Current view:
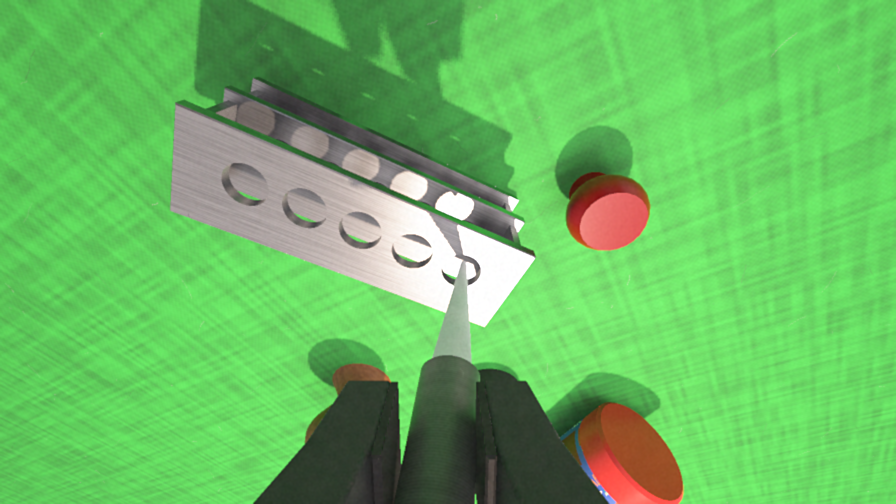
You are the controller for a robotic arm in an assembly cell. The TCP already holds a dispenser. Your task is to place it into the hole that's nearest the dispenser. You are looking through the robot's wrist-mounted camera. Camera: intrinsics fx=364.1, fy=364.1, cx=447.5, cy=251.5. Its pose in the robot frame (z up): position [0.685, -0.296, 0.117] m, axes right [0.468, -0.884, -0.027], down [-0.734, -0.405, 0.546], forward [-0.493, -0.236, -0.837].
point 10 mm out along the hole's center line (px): (461, 289)
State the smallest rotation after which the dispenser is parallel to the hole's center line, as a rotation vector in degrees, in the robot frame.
[4, 3, 0]
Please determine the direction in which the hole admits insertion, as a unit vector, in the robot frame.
[0.00, 0.00, -1.00]
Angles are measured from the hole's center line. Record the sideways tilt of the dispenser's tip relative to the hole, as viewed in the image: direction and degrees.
Right, 5°
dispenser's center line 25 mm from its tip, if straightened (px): (464, 312)
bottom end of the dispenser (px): (463, 263)
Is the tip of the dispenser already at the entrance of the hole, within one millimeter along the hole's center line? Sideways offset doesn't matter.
yes
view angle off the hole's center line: 36 deg
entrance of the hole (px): (461, 271)
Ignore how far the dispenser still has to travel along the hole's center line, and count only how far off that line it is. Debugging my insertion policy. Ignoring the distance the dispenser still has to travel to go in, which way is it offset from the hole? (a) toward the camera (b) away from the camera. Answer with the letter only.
a
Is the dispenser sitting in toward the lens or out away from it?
in
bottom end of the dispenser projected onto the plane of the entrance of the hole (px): (463, 262)
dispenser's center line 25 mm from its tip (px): (457, 312)
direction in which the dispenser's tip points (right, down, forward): [0.11, -0.56, 0.82]
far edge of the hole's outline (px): (461, 287)
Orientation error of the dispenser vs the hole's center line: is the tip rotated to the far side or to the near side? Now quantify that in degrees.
1 deg to the near side
